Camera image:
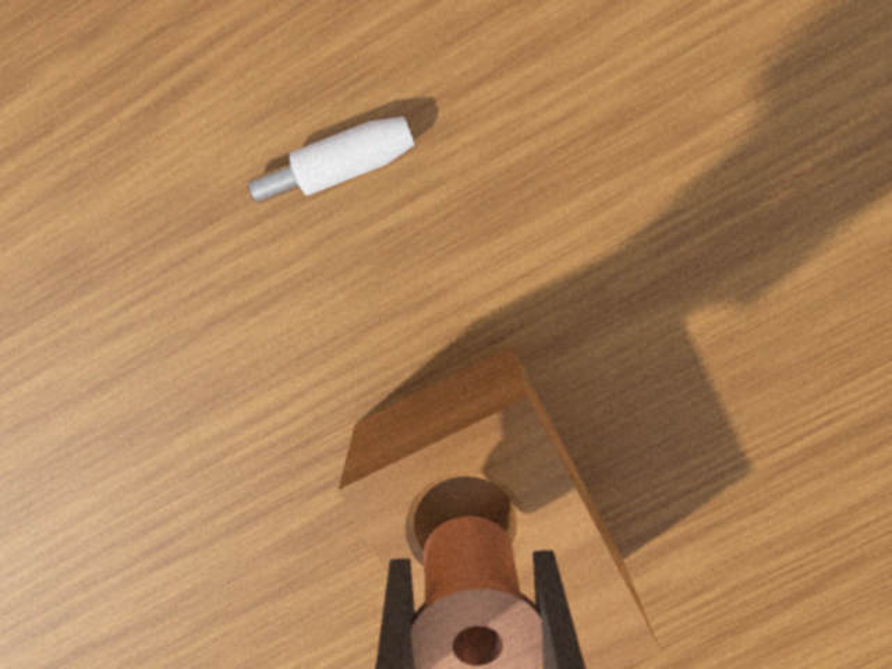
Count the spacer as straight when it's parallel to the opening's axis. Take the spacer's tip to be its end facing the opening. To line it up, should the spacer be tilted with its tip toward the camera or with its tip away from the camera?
Tilt it 7.7° with its tip away from the camera.
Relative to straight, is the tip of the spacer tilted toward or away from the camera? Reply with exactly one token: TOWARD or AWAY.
TOWARD
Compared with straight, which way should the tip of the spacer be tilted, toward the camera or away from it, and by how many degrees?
Away from the camera, 7.7°
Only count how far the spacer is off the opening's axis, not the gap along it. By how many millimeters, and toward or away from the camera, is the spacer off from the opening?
2.0 mm toward the camera.
